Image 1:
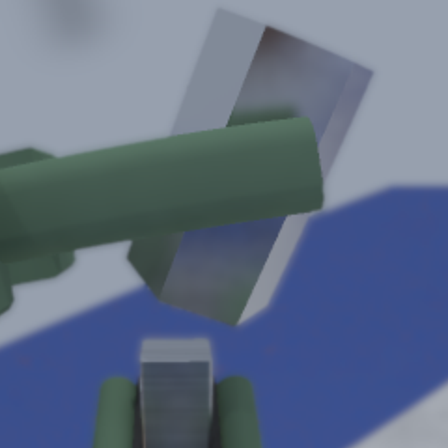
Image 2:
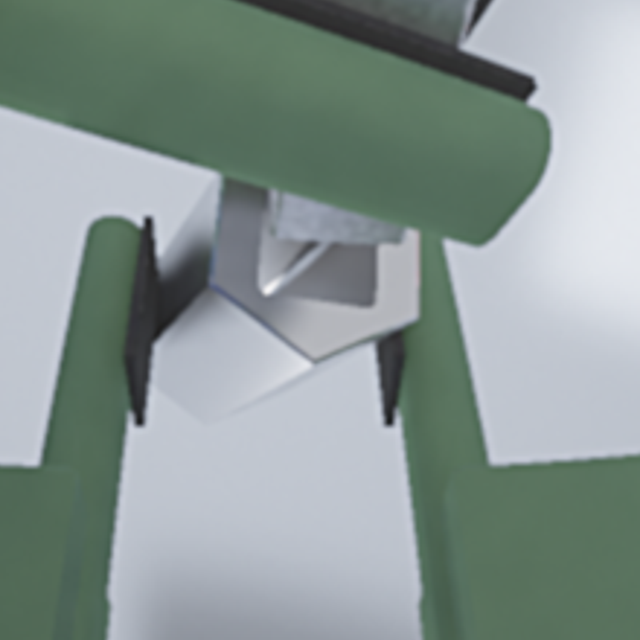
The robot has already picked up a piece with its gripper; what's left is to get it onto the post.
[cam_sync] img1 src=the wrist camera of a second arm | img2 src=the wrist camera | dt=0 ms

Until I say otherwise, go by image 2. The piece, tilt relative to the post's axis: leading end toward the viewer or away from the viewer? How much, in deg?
18° toward
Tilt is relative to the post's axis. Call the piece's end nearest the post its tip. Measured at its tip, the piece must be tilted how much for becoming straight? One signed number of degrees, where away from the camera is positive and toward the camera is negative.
+18°
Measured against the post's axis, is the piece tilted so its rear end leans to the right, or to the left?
left
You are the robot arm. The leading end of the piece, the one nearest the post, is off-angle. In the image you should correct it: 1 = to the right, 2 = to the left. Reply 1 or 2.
2
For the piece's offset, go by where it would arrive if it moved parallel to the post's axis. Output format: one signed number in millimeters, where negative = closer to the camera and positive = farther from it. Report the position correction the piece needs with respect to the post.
-2.9
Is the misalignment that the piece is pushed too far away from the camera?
Yes
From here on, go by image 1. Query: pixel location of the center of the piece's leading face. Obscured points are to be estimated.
(196,284)
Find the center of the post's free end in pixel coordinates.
(175,349)
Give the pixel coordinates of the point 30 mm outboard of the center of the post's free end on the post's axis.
(172,123)
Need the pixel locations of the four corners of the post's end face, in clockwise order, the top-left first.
(142,338), (209,338), (213,361), (139,362)
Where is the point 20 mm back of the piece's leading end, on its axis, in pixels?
(254,145)
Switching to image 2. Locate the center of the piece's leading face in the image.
(321,242)
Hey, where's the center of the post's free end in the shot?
(335,190)
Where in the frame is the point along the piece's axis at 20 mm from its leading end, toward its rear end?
(250,305)
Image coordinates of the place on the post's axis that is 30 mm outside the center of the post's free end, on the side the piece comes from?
(288,407)
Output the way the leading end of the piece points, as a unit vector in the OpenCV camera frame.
[0.29, -0.43, -0.86]
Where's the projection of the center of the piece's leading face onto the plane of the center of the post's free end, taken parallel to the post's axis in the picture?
(338,162)
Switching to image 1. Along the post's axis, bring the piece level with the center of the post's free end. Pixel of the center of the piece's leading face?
(196,348)
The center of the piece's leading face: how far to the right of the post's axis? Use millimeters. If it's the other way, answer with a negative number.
2.9
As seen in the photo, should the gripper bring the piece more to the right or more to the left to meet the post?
It should bring it more to the left.
